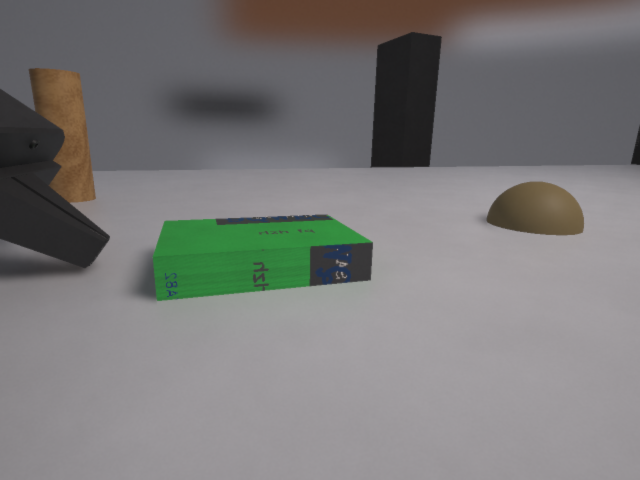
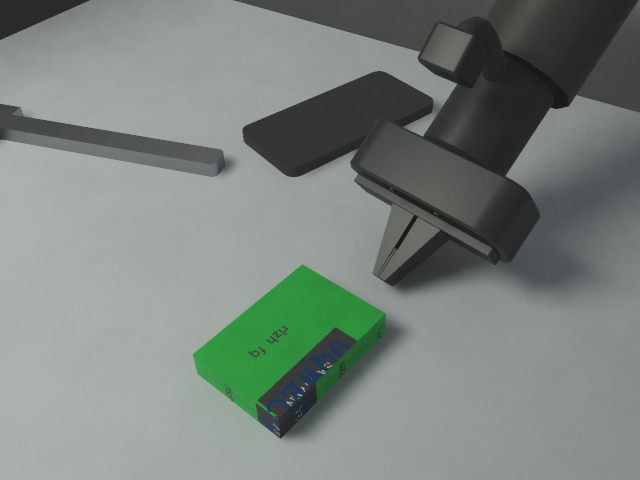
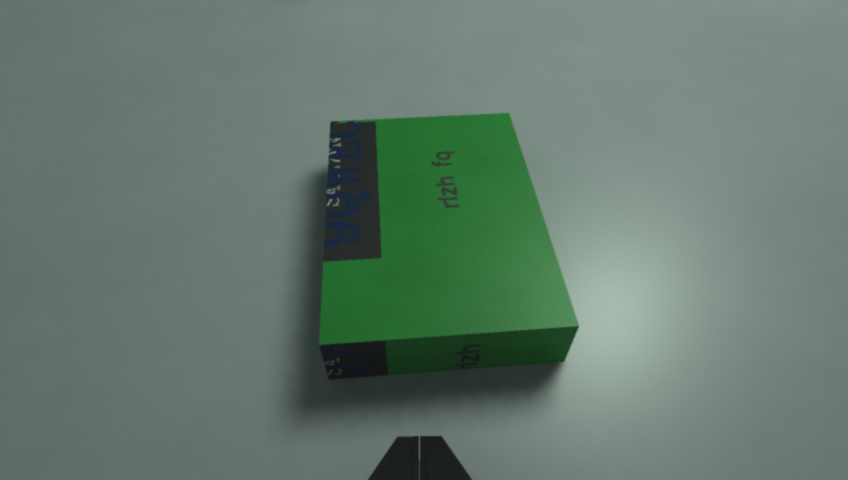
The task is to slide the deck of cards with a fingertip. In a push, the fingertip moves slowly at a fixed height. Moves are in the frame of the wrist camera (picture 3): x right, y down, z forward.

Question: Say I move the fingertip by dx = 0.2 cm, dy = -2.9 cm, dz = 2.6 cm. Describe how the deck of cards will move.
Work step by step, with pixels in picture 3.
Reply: The push goes from (419, 465) to (426, 319).
In picture 3, it goes mostly up.
The center of mass is at (432, 226).
The push's line passes through the center of mass.
Pushing up, through the center of mass, slides it with almost no turn.
Answer: It slides along with almost no turn.

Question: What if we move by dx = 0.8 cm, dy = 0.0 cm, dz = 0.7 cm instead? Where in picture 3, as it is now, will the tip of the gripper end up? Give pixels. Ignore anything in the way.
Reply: (455, 453)

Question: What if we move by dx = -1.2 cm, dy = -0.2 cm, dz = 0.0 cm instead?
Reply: (365, 457)
